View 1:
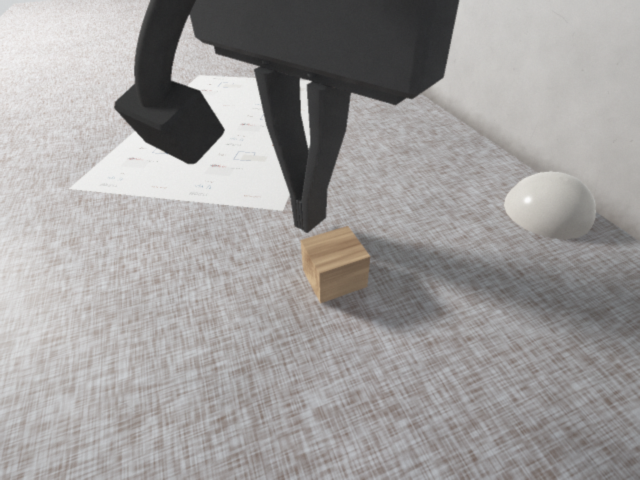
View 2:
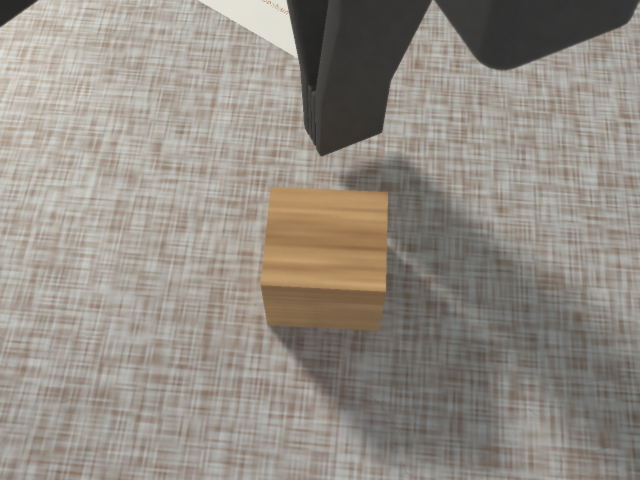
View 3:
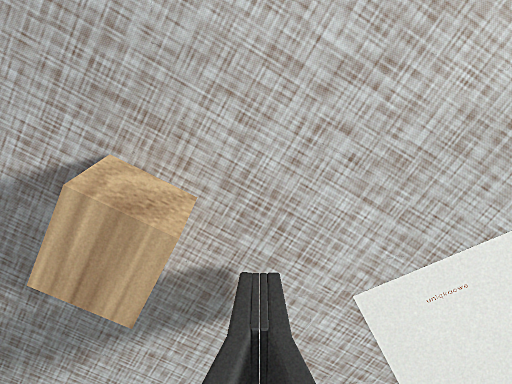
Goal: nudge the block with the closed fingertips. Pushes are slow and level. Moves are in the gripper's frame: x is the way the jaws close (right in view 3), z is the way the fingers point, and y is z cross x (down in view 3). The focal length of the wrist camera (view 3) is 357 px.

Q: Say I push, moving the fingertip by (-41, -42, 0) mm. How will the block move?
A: It slides, and turns counterclockwise by about 35° (seen from above).

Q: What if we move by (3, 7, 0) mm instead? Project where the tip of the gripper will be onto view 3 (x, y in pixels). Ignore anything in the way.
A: (267, 317)
